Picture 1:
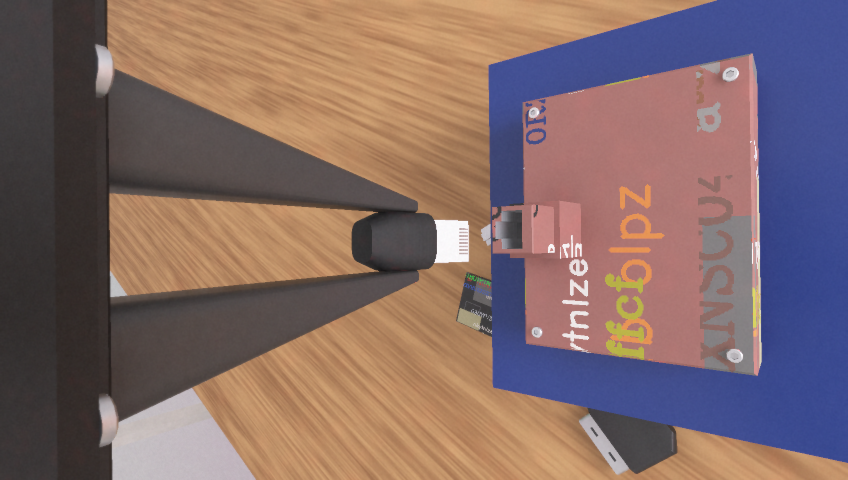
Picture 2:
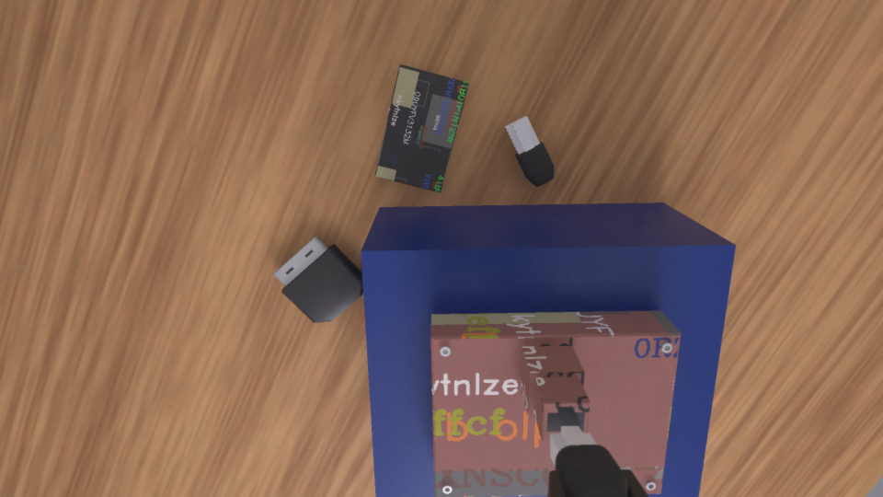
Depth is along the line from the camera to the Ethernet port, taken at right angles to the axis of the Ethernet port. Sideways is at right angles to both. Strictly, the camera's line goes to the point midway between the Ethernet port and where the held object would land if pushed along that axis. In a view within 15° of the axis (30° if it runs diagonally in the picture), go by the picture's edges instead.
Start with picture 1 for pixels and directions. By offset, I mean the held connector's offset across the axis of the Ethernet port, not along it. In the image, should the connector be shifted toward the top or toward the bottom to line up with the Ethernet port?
Toward the top
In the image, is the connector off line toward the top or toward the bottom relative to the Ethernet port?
Toward the bottom
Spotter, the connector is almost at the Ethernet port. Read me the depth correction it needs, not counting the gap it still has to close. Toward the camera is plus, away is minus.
+6.1 mm
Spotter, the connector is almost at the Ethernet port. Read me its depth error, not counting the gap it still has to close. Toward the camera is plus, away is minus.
-6.1 mm
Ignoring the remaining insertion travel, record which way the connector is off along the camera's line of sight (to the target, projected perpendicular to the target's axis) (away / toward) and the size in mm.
Away, 6.1 mm
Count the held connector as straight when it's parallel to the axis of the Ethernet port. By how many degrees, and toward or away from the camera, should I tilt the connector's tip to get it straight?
12 degrees, away from the camera.
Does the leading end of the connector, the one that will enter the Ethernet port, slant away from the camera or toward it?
toward
